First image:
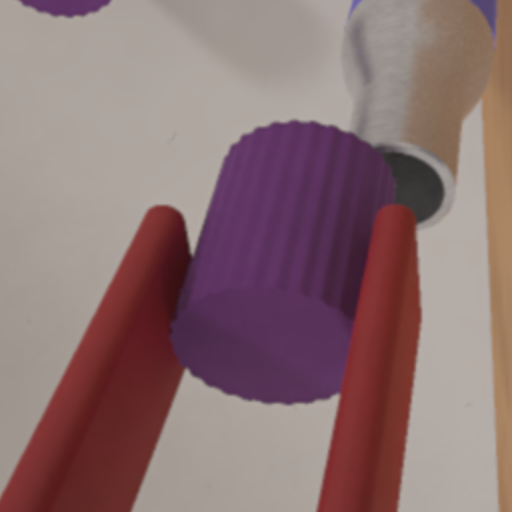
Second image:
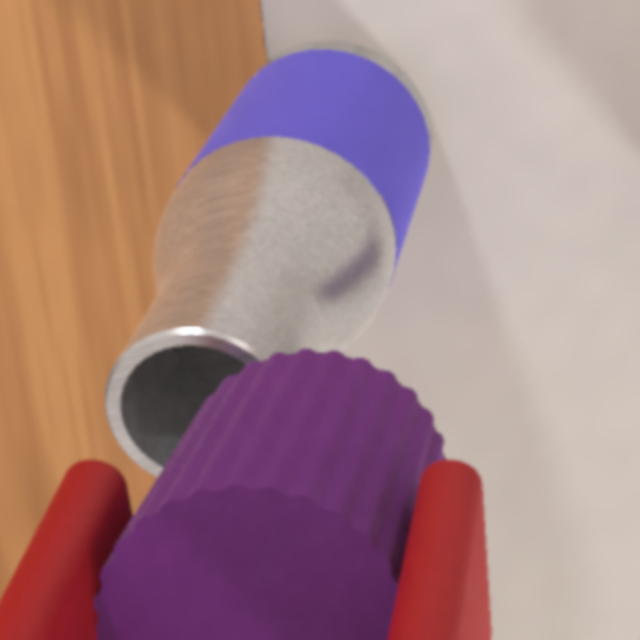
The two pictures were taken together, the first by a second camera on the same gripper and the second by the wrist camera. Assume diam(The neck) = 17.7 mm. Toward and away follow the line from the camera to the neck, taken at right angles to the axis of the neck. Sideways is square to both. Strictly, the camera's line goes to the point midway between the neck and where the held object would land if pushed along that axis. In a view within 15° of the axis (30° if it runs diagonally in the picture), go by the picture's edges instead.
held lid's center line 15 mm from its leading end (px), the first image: (289, 267)

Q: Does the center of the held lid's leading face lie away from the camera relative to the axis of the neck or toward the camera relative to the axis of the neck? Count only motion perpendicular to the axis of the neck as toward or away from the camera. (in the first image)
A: toward

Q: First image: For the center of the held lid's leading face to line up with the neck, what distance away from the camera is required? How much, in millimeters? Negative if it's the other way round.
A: 1.3
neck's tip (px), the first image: (395, 190)
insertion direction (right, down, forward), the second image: [0.00, -0.39, 0.92]
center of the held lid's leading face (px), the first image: (309, 182)
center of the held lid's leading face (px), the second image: (318, 469)
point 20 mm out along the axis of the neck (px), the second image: (136, 535)
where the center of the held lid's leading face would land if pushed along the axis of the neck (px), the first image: (313, 167)

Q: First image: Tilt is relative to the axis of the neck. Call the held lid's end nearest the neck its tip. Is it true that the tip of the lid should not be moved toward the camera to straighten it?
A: Yes

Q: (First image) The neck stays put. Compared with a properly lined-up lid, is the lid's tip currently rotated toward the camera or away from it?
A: The tip is rotated 6° toward the camera.
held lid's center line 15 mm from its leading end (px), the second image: (285, 548)

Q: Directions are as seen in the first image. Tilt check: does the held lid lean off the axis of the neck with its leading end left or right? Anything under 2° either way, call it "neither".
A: neither

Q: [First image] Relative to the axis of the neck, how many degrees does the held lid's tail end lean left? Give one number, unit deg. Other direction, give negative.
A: -1
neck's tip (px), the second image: (197, 412)
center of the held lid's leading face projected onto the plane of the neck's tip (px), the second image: (324, 451)

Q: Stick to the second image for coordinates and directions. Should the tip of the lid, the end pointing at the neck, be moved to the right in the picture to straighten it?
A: No

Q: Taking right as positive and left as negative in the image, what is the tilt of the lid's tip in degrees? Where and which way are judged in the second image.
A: 2°
